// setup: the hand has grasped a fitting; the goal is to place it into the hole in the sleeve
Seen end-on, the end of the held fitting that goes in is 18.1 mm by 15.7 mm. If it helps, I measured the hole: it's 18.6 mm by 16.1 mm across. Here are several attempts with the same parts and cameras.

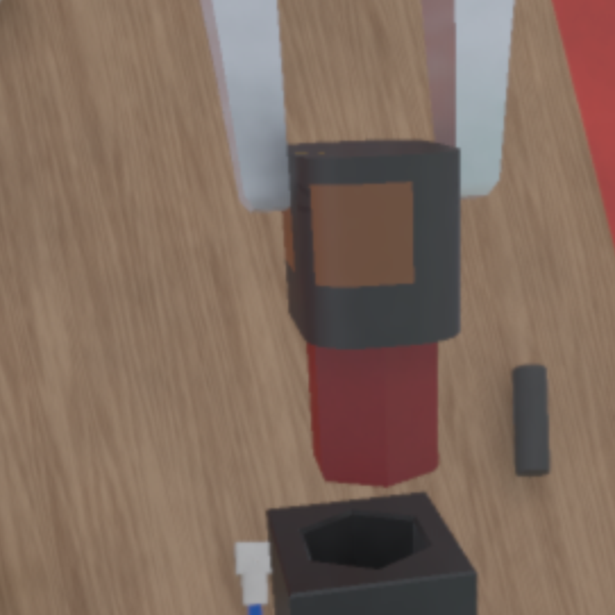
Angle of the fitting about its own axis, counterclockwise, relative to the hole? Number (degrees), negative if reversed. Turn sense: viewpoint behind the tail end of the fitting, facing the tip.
-1
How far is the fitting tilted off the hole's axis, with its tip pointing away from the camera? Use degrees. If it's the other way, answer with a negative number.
-2
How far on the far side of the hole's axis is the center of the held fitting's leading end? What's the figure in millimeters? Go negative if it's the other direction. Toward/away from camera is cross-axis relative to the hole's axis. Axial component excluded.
1.1
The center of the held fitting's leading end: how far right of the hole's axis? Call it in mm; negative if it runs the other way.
1.8

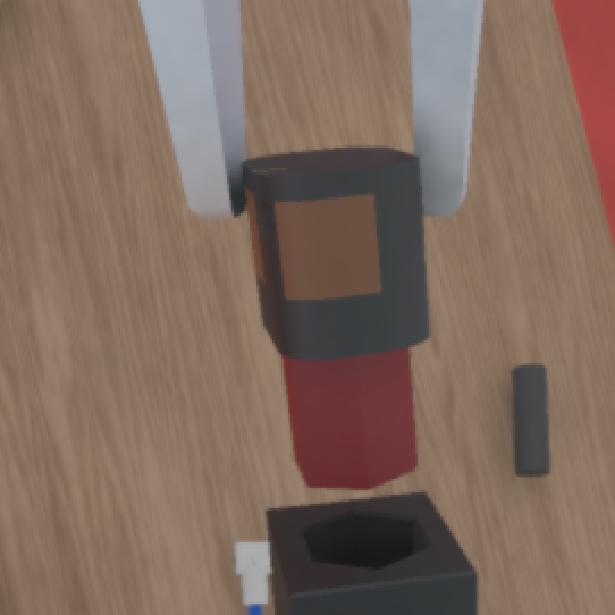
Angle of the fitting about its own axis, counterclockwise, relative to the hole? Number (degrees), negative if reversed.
1
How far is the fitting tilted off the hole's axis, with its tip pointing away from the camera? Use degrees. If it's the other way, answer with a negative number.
-1
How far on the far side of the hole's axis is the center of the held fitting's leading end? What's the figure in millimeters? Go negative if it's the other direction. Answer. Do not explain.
3.7
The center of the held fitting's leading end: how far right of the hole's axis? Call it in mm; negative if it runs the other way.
-0.8

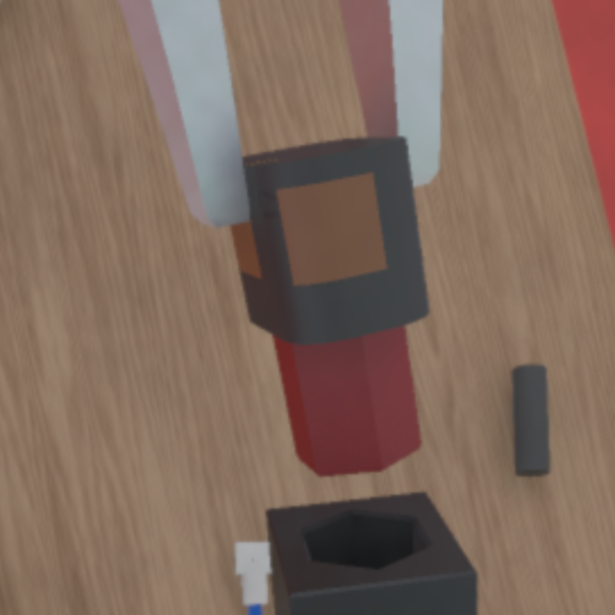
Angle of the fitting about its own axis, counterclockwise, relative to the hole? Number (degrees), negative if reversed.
11
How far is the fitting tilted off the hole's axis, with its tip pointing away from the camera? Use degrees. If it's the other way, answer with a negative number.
-2
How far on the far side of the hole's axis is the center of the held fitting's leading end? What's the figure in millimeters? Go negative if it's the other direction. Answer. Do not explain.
6.0
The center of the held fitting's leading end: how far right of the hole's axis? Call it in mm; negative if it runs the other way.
-0.3

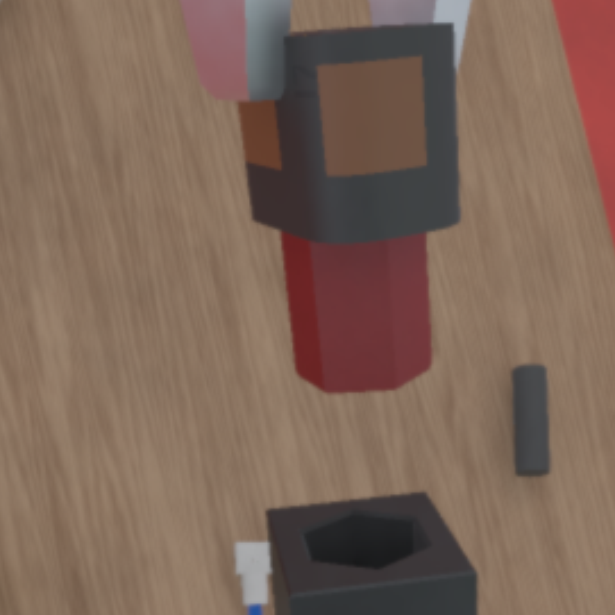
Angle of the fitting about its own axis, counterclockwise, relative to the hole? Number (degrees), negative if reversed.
16
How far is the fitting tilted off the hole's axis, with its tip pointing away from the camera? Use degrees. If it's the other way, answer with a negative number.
1
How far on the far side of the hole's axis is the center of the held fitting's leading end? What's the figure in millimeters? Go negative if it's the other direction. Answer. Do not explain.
2.2
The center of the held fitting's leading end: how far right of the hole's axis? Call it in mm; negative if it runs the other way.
0.8

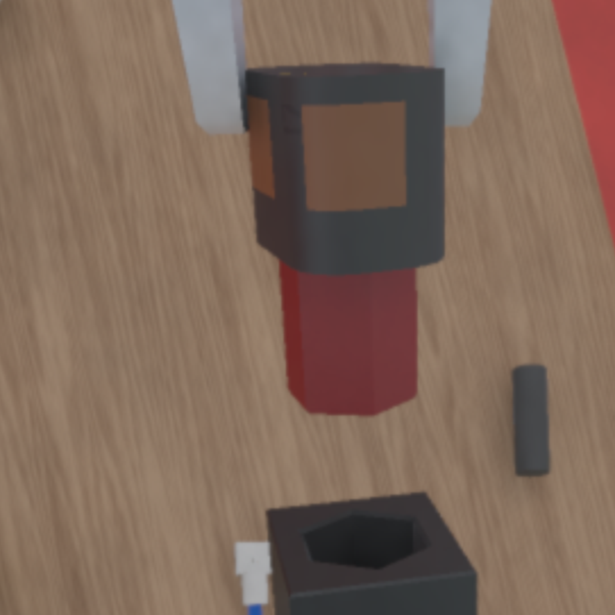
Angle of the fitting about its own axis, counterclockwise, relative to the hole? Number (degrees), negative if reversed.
8
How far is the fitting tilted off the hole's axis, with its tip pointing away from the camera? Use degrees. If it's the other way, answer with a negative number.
1
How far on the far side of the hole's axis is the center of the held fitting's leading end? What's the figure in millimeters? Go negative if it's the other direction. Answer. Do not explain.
5.3
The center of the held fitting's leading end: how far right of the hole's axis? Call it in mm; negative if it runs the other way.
-0.9

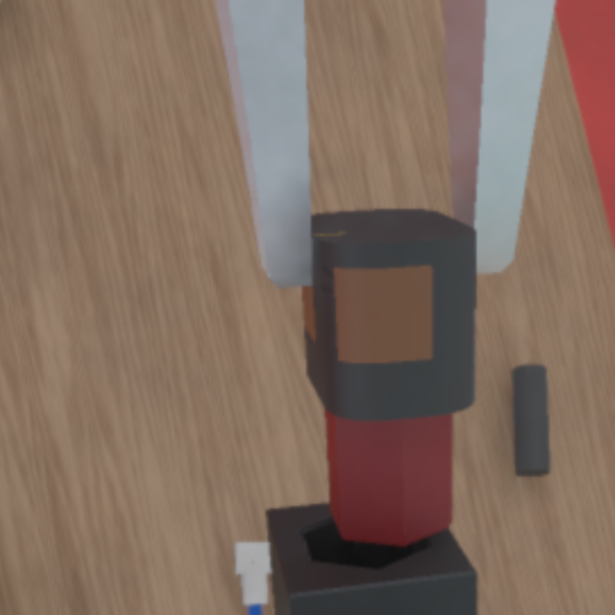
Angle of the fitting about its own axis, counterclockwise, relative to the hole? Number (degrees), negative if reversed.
0
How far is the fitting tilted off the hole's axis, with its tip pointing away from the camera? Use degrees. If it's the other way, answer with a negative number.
-2
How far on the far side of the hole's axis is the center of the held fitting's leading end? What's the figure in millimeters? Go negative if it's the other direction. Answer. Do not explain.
2.6
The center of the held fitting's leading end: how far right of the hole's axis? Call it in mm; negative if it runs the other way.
3.7

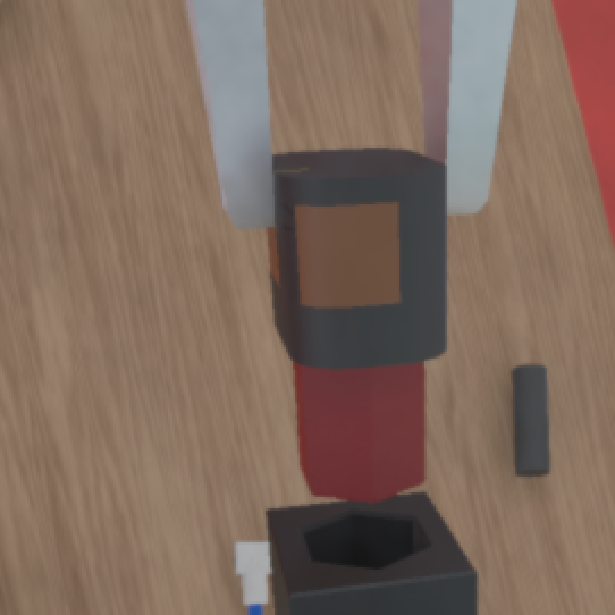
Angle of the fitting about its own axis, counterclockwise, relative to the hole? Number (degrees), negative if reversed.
0
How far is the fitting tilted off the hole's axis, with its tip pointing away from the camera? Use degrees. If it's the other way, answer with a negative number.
0
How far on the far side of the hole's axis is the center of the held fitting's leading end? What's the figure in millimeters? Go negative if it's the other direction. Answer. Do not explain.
0.0
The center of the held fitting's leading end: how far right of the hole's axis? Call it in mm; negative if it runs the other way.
0.0

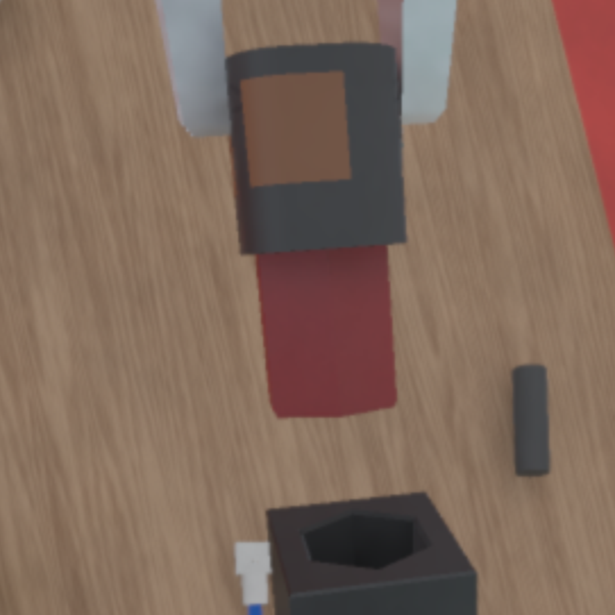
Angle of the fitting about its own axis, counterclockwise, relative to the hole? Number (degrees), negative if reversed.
-2
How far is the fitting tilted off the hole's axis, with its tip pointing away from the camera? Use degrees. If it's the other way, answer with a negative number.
-11
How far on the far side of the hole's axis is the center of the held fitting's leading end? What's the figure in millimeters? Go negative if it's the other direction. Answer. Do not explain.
-1.8
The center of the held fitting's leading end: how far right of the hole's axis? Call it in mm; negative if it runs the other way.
-3.5
